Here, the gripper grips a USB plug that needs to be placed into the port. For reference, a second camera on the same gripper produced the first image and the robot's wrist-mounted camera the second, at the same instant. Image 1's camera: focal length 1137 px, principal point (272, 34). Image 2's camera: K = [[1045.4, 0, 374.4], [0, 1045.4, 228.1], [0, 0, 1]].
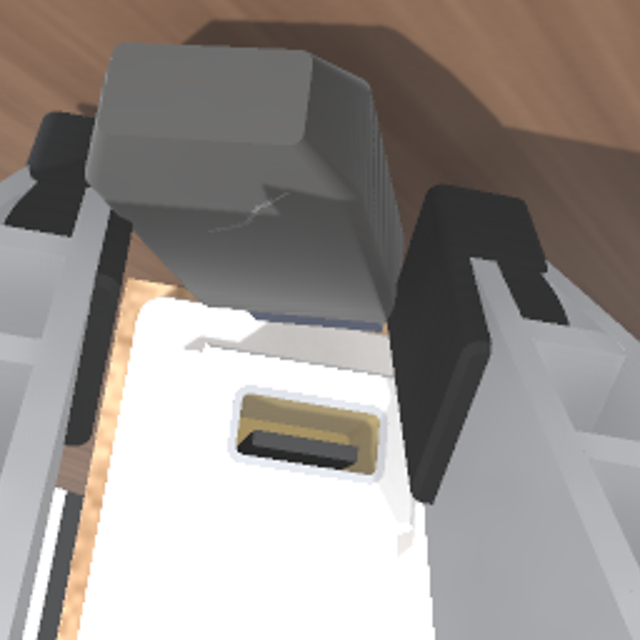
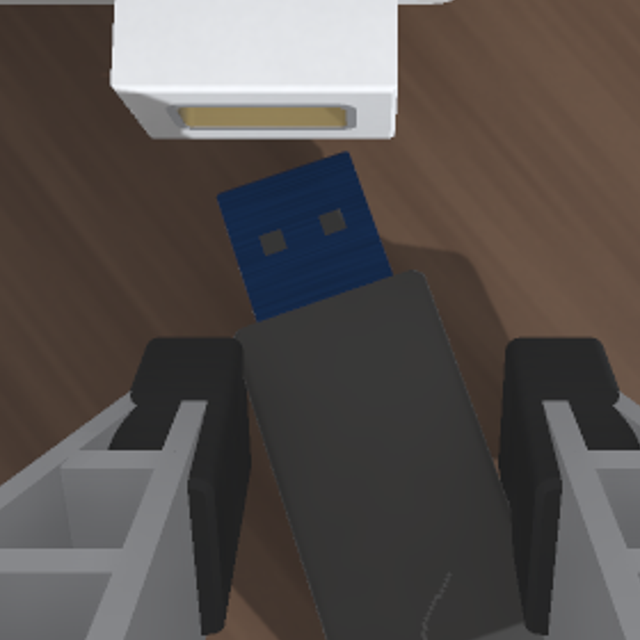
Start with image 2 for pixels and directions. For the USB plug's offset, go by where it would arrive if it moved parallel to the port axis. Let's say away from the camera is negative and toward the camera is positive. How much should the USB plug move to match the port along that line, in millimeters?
+11 mm
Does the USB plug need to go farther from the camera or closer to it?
Closer to the camera, by 11 mm.
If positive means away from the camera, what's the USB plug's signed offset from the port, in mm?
+11 mm
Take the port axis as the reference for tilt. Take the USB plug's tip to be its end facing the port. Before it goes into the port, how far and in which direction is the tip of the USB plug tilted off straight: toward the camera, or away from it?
6° away from the camera
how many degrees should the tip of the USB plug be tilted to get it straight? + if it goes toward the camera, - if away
+6°
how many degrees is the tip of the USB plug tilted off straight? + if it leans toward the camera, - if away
-6°
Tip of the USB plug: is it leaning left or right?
Left.
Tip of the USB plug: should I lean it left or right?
Right.
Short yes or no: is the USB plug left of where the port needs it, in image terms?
No
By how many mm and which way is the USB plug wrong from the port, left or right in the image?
2 mm right
